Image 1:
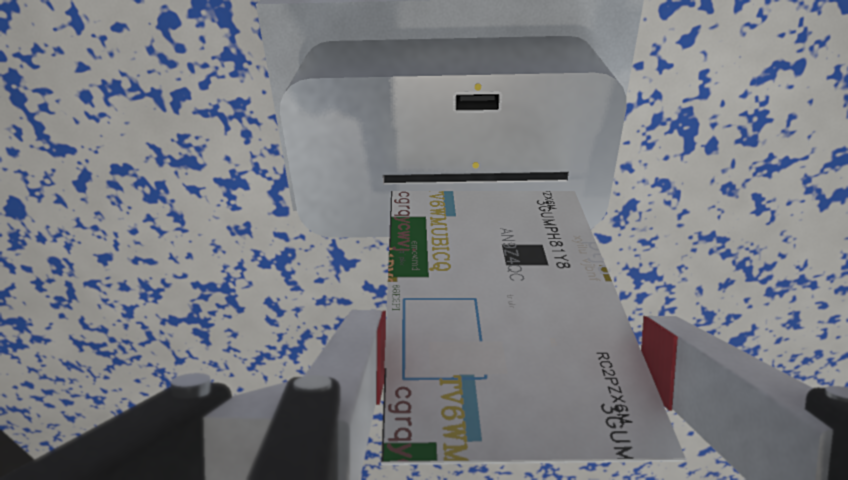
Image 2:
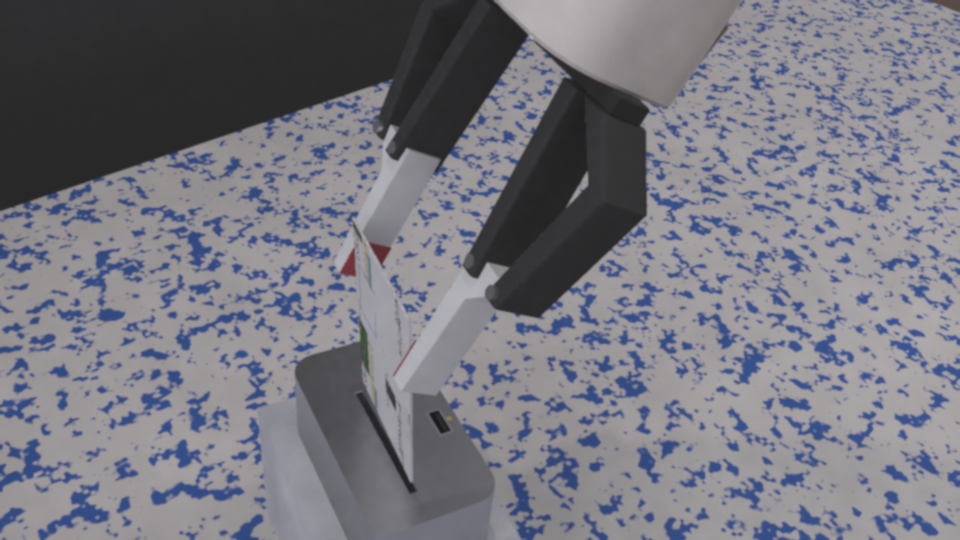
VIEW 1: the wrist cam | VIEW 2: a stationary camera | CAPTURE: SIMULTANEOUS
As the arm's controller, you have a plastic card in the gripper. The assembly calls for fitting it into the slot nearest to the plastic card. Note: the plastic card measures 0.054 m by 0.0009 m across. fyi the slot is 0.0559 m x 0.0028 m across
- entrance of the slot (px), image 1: [475, 178]
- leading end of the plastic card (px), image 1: [483, 191]
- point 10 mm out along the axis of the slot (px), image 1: [477, 194]
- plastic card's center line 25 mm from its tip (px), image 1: [493, 245]
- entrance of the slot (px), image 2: [384, 439]
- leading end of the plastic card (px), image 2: [386, 429]
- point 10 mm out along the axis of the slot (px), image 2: [385, 422]
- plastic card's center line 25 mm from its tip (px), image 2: [385, 387]
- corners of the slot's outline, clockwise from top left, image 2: [355, 393], [361, 391], [416, 491], [409, 493]
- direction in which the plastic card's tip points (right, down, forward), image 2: [-0.04, 0.74, 0.68]
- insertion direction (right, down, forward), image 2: [-0.08, 0.77, 0.63]
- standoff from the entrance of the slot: 8 mm
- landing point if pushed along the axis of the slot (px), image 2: [386, 443]
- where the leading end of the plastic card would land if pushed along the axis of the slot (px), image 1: [481, 178]
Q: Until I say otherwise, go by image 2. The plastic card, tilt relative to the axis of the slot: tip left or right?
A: right
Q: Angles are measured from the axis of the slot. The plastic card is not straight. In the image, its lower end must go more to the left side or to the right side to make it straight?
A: left
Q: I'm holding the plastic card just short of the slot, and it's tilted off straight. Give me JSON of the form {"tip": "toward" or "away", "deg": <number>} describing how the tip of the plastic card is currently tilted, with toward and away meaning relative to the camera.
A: {"tip": "away", "deg": 3.2}
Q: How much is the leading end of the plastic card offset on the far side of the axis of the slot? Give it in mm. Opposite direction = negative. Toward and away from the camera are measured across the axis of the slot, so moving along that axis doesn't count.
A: -2
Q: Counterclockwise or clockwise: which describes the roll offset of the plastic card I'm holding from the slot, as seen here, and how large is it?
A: Clockwise, 2.4°.
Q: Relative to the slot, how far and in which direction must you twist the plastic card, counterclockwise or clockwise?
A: Twist it 2.4° counterclockwise.
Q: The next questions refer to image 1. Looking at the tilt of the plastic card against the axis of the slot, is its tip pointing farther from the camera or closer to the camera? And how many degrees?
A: 4.0 degrees closer
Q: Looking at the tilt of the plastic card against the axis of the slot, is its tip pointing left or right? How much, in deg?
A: 1.3 degrees left
